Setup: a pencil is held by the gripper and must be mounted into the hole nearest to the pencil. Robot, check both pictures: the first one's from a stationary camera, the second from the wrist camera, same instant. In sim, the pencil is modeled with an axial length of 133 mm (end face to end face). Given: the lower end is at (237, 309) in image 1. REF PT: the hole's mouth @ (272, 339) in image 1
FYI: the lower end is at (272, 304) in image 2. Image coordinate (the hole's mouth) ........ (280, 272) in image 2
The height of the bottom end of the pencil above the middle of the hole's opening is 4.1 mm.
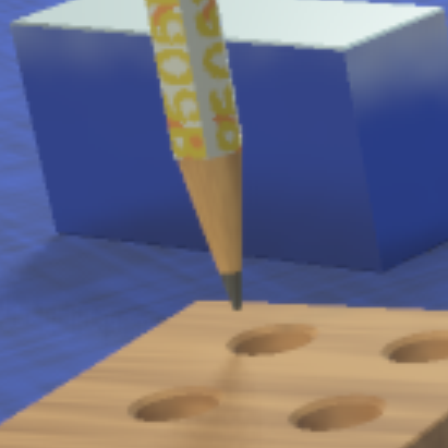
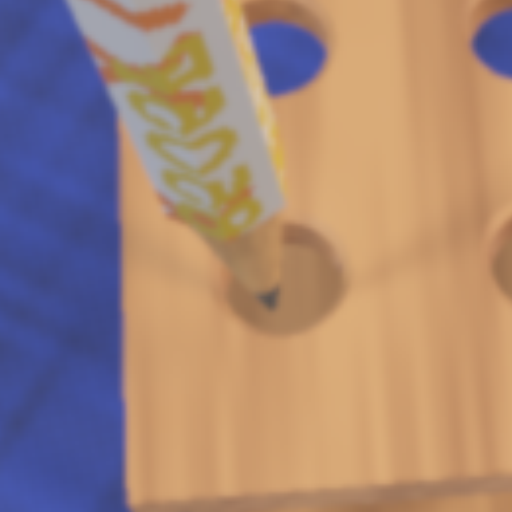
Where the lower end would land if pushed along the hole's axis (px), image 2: (277, 324)
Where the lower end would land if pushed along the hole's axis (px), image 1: (242, 336)
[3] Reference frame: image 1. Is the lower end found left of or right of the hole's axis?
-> Left
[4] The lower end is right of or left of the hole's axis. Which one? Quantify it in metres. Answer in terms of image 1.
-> 0.0040 m left
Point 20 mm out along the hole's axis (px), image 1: (245, 203)
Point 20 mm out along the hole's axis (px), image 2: (254, 163)
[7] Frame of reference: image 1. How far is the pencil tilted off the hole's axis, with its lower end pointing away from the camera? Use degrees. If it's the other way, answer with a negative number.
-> -2
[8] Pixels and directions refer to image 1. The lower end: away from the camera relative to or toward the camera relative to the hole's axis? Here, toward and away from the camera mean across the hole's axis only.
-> Away
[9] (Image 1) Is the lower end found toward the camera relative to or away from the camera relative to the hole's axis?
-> Away
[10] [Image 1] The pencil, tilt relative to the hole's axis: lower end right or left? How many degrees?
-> 1° left
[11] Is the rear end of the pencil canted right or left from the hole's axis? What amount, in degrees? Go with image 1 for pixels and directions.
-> 1° right
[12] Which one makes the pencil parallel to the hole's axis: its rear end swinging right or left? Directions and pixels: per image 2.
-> Right
